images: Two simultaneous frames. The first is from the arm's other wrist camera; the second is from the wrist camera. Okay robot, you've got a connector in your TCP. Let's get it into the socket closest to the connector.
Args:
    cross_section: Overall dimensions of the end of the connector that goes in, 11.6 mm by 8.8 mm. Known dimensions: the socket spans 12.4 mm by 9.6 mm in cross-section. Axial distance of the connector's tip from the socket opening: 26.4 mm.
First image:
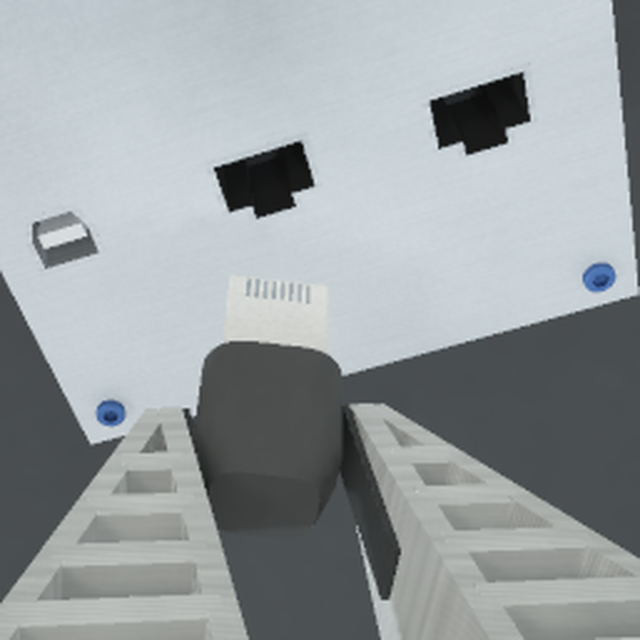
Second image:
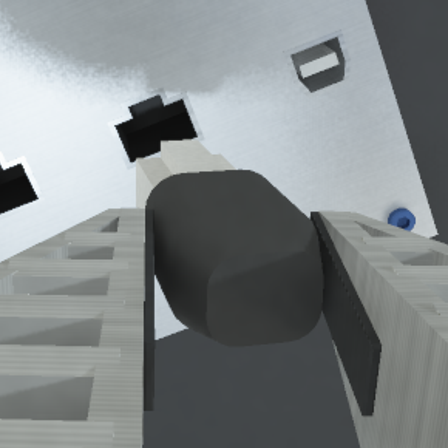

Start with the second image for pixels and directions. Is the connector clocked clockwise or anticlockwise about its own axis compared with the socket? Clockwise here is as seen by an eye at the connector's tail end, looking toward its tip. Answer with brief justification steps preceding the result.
Across its tip, its midline runs from (135, 181) to (219, 176)
Matched to the socket, that would run from (138, 197) to (217, 161)
So it's rolled about 22° clockwise
Answer: Clockwise

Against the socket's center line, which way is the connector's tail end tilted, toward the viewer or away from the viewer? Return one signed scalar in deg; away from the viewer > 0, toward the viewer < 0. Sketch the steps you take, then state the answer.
Tip at (178, 179)
30 mm back along its center line: (253, 282)
If it were straight, that would be at (213, 301)
The difference has a component of 6.5 px toward the viewer
At about 9.28 px/mm, that's 6.5 / 9.28 = 0.7 mm
Its tail end leans asin(0.7 / 30) = 1° that way, so its tip points away from the viewer
Answer: -1

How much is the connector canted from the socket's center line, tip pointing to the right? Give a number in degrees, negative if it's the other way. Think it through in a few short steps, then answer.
Tip at (178, 179)
30 mm back along its center line: (253, 282)
If it were straight, that would be at (213, 301)
The difference has a component of 43.7 px to the right
At about 10.57 px/mm, that's 43.7 / 10.57 = 4.1 mm
Its tail end leans asin(4.1 / 30) = 8° that way, so its tip points to the left
Answer: -8
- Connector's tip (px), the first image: (275, 301)
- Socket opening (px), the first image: (264, 177)
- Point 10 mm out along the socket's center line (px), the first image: (271, 215)
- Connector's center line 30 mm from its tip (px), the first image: (263, 482)
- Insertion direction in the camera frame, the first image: [-0.04, -0.65, 0.76]
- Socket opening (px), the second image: (156, 131)
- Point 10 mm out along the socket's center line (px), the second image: (161, 151)
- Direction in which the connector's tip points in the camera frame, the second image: [-0.17, -0.21, 0.96]
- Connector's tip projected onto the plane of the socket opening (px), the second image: (160, 119)
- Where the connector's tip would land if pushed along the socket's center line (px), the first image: (257, 190)

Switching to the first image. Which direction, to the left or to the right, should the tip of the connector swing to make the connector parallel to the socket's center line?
Left

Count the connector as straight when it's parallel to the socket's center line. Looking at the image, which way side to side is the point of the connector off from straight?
Right
